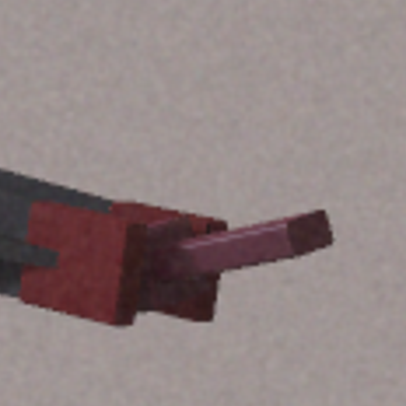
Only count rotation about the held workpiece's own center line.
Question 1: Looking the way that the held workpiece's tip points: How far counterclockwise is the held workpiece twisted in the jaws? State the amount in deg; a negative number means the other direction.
-12

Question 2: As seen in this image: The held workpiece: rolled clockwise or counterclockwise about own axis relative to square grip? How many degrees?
12° counterclockwise

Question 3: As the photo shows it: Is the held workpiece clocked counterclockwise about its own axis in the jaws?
Yes
